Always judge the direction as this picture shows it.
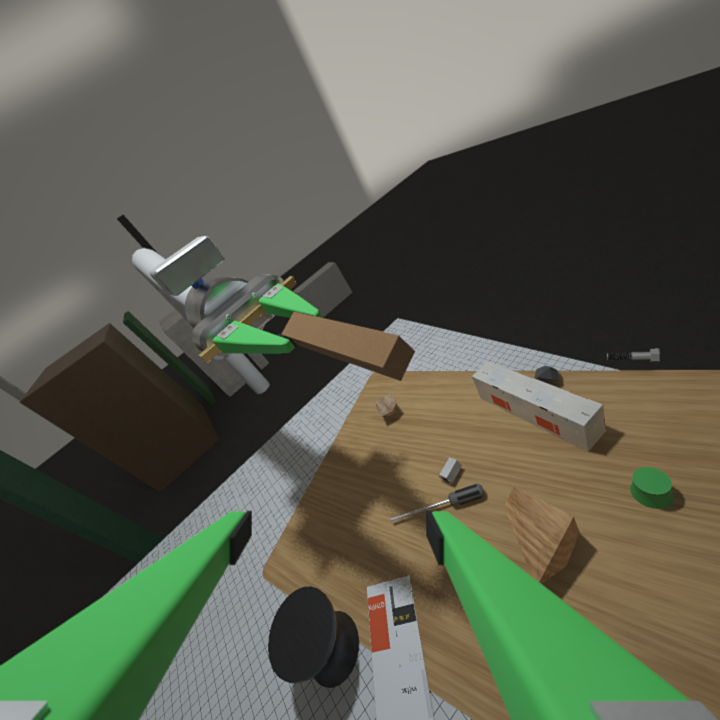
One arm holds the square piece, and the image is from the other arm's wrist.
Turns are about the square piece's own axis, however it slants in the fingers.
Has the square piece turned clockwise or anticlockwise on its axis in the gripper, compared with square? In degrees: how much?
Anticlockwise, 20°

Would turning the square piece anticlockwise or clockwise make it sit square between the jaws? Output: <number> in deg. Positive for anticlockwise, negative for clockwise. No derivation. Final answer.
-20
